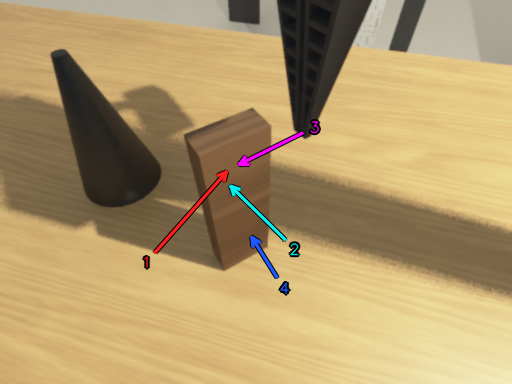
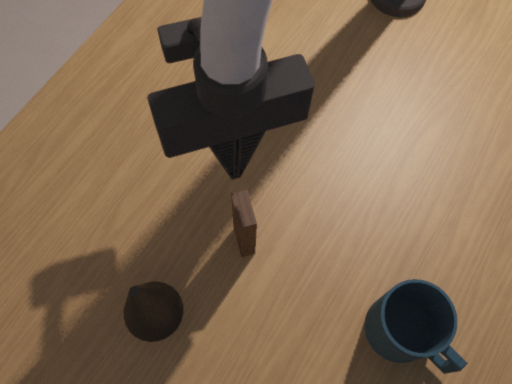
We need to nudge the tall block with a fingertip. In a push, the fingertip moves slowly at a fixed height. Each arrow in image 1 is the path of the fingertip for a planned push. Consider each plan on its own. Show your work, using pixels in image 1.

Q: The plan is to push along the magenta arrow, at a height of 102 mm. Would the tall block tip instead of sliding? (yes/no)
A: Center of mass: (235, 204)
Path: (302, 133) to (239, 164)
The push is 102 mm up, and the edge of the base is 20 mm past the center of mass.
Tipping takes table friction over about 0.2, and most tables have more.
Answer: yes

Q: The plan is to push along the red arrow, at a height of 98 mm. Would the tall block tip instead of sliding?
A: Center of mass: (235, 204)
Path: (155, 251) to (226, 172)
The push is 98 mm up, and the edge of the base is 22 mm past the center of mass.
Tipping takes table friction over about 0.2, and most tables have more.
Answer: Yes
